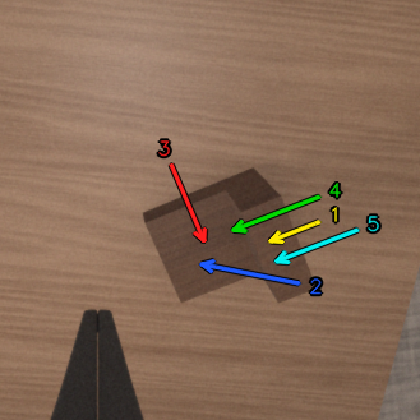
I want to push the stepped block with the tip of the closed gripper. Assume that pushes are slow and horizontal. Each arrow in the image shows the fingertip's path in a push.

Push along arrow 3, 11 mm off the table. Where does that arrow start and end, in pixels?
From (171, 165) to (204, 240)

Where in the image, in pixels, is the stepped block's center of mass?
(236, 236)

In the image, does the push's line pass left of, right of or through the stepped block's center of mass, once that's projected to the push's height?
Left of it

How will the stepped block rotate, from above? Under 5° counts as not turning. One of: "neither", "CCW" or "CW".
CCW
